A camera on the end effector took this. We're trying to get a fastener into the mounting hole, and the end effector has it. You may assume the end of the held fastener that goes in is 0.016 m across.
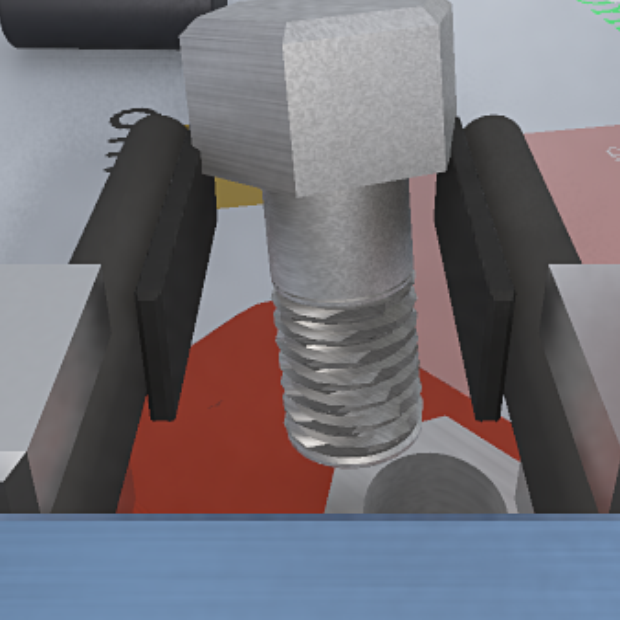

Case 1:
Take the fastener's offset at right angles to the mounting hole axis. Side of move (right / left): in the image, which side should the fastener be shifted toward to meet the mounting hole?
Right
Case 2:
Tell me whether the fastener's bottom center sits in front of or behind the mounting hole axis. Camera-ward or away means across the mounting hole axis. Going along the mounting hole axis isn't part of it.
behind
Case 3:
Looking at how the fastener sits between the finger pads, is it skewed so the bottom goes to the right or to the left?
right
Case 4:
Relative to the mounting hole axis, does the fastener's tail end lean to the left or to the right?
left
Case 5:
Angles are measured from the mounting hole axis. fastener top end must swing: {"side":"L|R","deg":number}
{"side":"R","deg":6}
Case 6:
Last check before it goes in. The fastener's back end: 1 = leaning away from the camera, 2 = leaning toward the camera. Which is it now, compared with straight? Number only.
1
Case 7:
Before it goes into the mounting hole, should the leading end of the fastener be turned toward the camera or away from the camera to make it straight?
away
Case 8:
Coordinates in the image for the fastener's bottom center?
(354, 426)
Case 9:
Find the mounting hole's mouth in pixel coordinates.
(435, 512)
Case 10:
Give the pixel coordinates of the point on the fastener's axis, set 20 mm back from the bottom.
(341, 263)
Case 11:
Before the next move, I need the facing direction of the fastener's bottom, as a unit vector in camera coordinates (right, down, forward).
[0.08, 0.97, 0.23]
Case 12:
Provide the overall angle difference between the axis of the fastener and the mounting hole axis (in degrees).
14°
